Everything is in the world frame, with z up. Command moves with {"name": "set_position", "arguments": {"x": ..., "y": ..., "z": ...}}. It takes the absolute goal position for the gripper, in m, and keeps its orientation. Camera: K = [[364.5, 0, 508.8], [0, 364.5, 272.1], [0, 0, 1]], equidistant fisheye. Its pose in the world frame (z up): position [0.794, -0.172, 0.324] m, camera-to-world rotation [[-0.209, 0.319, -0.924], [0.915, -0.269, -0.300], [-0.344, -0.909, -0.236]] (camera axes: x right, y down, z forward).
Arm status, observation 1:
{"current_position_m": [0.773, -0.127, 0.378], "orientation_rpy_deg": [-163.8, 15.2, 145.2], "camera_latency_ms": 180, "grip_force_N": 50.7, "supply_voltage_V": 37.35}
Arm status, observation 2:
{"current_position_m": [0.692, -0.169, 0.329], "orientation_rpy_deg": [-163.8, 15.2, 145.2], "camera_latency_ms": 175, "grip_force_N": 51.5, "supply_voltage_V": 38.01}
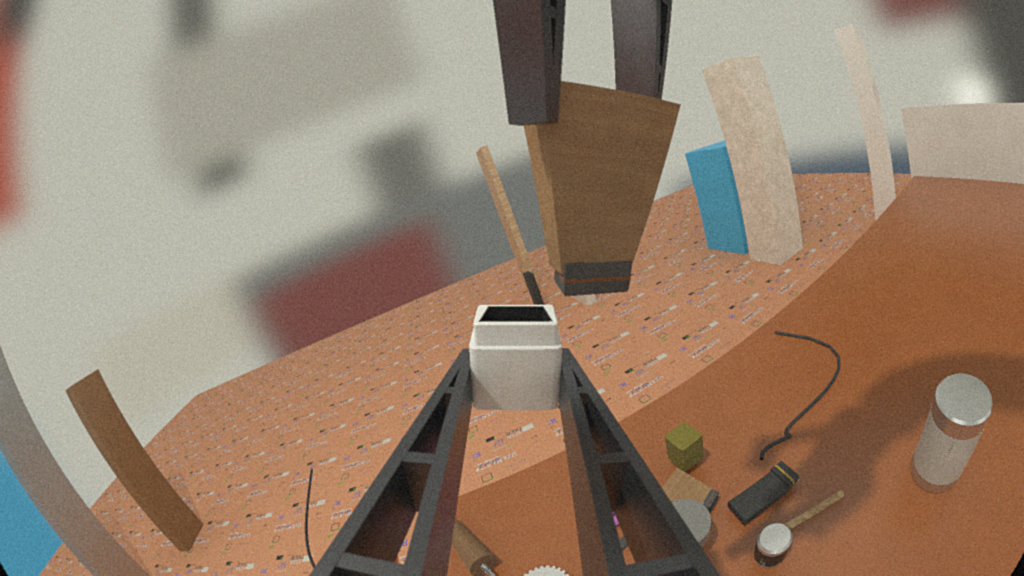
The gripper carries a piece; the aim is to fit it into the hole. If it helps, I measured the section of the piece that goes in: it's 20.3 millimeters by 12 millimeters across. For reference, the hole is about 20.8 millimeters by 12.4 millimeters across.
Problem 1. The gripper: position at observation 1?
[0.773, -0.127, 0.378]

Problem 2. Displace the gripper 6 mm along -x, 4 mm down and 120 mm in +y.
{"name": "set_position", "arguments": {"x": 0.686, "y": -0.049, "z": 0.325}}
